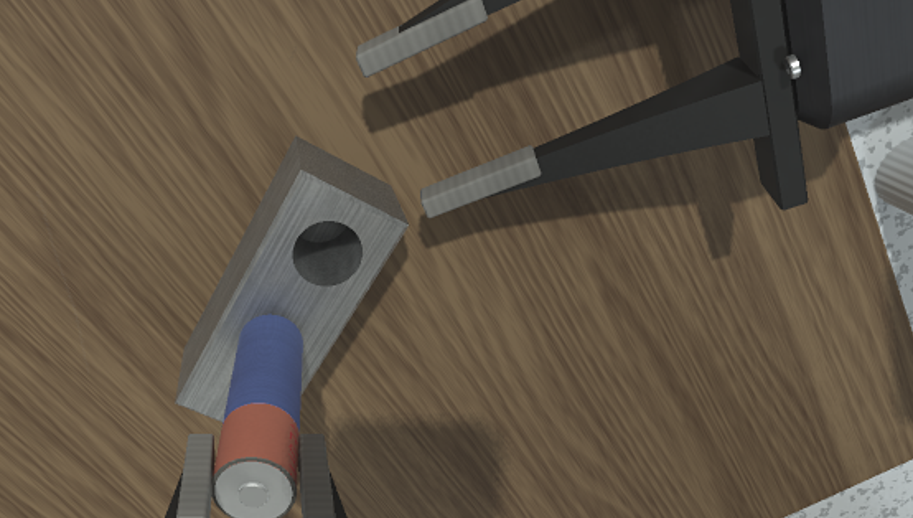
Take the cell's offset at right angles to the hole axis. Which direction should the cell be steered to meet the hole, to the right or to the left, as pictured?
It should be steered to the right.
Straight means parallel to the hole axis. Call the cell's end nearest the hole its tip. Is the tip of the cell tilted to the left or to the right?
The tip is tilted to the right.
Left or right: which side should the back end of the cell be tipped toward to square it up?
Right
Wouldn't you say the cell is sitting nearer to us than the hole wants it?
No
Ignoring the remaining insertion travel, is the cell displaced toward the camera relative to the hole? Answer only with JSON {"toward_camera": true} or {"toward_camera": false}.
{"toward_camera": false}
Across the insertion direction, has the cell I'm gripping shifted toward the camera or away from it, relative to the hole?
It has shifted away from the camera.
